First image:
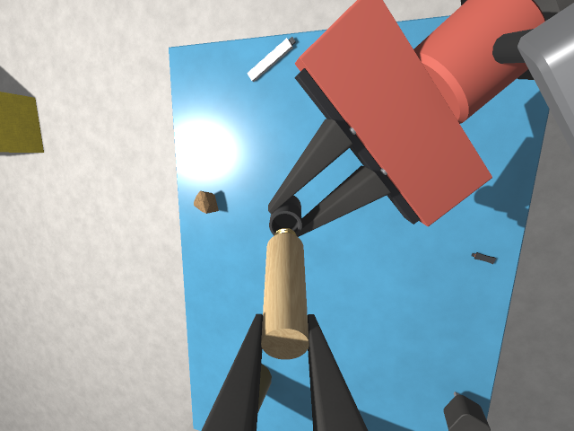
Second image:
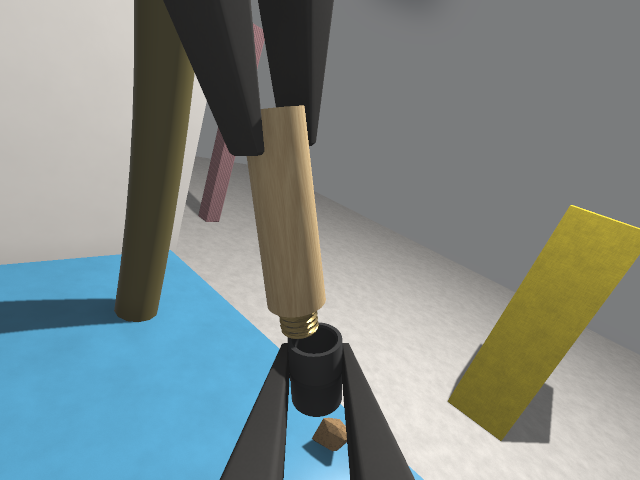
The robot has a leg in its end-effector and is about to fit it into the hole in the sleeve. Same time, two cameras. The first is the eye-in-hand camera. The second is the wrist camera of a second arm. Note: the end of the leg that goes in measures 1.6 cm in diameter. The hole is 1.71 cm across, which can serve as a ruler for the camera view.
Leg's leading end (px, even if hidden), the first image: (285, 237)
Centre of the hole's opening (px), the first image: (285, 225)
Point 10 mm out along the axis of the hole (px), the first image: (284, 233)
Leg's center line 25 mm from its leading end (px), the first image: (285, 260)
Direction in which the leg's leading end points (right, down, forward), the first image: [0.02, -0.51, 0.86]
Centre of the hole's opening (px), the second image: (314, 338)
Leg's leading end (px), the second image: (299, 328)
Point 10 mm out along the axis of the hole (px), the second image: (314, 316)
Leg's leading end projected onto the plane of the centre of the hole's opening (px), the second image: (300, 330)
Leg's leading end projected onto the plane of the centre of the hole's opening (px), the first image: (285, 236)

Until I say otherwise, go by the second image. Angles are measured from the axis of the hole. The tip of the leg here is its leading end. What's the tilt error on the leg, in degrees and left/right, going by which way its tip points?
3° right

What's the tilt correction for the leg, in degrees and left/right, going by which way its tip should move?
3° left

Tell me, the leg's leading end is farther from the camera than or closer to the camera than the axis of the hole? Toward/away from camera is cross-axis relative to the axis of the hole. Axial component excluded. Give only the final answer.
Farther

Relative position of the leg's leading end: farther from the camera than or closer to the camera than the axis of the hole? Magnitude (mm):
5.7 mm farther

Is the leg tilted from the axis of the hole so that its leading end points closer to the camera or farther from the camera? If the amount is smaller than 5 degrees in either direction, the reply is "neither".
neither

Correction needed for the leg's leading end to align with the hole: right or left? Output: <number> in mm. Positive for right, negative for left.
5.8

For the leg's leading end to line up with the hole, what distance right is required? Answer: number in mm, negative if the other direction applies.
5.8
